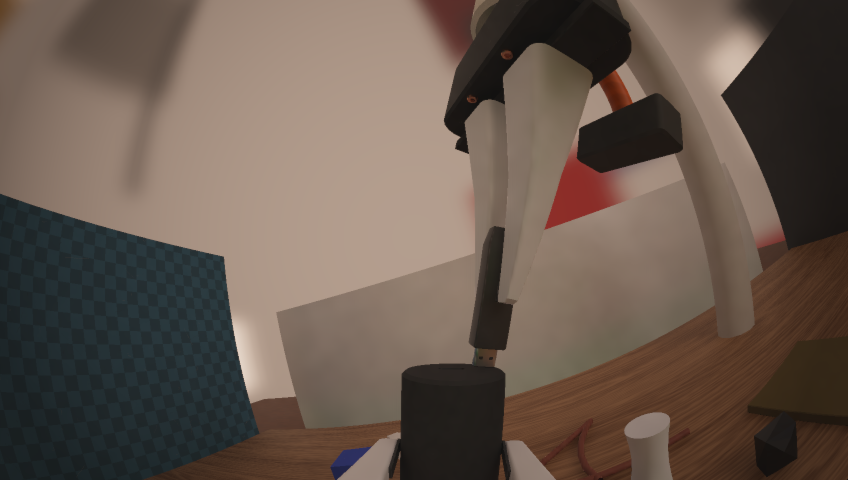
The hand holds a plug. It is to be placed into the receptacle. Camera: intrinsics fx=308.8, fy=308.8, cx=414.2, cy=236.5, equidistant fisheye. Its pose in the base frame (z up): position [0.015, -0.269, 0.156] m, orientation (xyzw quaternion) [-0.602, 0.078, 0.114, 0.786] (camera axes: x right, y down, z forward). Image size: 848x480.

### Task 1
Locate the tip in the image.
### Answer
(483, 366)
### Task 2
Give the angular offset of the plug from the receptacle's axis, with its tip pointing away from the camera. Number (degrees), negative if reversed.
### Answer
4.8
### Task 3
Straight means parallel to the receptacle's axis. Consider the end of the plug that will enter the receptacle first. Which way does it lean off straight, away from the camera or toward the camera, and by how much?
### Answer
Away from the camera, 4.8°
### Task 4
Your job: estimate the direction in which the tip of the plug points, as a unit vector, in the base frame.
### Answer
[-0.41, 0.10, -0.91]
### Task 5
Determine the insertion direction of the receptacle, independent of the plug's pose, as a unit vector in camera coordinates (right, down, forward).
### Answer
[-0.02, 0.97, -0.25]
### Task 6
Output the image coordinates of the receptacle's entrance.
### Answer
(451, 368)
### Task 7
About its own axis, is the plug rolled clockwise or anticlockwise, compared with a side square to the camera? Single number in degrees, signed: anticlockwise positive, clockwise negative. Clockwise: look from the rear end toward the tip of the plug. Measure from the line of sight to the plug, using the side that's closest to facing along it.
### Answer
20.5
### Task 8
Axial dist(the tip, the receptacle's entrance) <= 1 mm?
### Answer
Yes
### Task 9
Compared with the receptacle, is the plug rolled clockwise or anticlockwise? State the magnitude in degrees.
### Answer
13.3 deg anticlockwise
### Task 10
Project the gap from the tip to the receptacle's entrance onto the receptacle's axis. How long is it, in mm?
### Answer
0.6 mm
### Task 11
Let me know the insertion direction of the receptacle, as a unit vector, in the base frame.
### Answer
[-0.28, 0.00, -0.96]
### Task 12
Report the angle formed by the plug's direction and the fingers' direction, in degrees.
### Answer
6.3
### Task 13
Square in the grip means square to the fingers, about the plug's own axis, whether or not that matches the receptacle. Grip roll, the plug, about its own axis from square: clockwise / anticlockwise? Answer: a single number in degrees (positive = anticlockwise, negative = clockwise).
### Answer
-8.8
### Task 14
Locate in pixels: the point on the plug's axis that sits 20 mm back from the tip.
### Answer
(492, 309)
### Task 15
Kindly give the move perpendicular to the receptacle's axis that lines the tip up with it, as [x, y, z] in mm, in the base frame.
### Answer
[-10.5, -0.3, 3.1]
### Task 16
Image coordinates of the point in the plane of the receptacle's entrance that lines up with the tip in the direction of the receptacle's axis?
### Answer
(483, 368)
